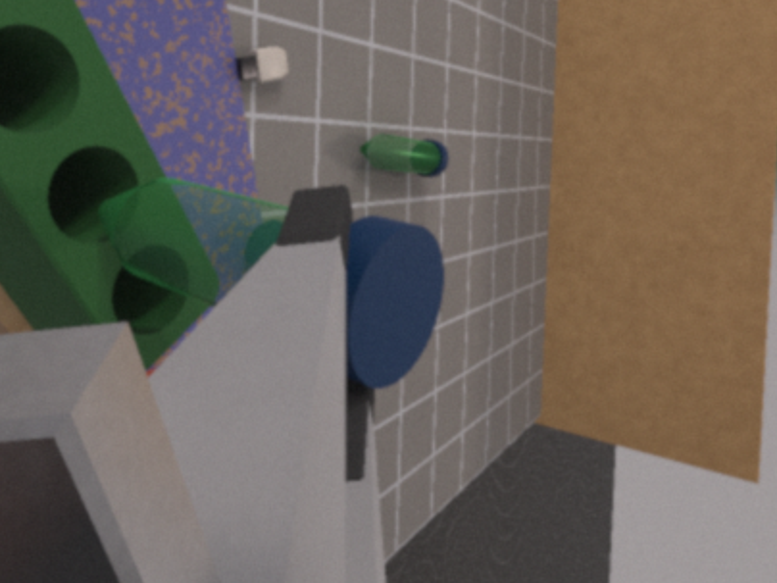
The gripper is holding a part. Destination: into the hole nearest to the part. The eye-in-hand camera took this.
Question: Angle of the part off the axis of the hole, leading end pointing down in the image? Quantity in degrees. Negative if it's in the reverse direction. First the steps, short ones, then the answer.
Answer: Leading end at (109, 211)
50 mm back along its center line: (236, 252)
If it were straight, that would be at (242, 229)
The difference has a component of 23.3 px down in the image
At about 4.51 px/mm, that's 23.3 / 4.51 = 5.2 mm
Its tail end leans asin(5.2 / 50) = 6° that way, so its leading end points up in the image
Answer: -6

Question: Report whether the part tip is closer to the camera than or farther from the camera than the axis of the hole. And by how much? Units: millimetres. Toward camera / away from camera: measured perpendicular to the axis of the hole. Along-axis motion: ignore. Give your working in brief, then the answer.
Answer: Leading end at (109, 211), hole at (96, 194)
Gap along the axis ≈ 2.1 mm
Pushed straight in, it lands at (105, 210)
Its miss has a component of 11.5 px farther from the camera
Scale that way ≈ 3.44 px/mm
Offset = 11.5 / 3.44 = 3.3 mm
Answer: 3.3 mm farther

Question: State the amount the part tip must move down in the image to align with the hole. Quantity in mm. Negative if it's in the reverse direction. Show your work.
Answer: Leading end at (109, 211), hole at (96, 194)
Gap along the axis ≈ 2.1 mm
Pushed straight in, it lands at (105, 210)
Its miss has a component of 14.8 px down in the image
Scale that way ≈ 3.77 px/mm
Offset = 14.8 / 3.77 = 3.9 mm
Answer: -3.9

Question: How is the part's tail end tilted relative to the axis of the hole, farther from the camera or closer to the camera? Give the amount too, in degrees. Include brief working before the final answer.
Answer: Leading end at (109, 211)
50 mm back along its center line: (236, 252)
If it were straight, that would be at (242, 229)
The difference has a component of 1.7 px closer to the camera
At about 3.28 px/mm, that's 1.7 / 3.28 = 0.5 mm
Its tail end leans asin(0.5 / 50) = 1° that way, so its leading end points farther from the camera
Answer: 1° closer

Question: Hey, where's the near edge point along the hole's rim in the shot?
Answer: (48, 187)

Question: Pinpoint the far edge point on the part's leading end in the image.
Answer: (120, 212)

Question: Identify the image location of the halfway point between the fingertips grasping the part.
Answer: (337, 278)

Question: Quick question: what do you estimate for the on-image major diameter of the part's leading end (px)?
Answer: 24

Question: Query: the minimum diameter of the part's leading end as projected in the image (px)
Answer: 21

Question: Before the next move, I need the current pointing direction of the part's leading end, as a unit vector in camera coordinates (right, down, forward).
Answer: [-0.82, -0.15, 0.56]

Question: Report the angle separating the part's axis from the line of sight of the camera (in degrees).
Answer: 34

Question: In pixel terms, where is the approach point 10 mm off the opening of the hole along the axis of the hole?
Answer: (119, 197)

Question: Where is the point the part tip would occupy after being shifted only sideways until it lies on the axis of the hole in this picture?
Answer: (100, 195)
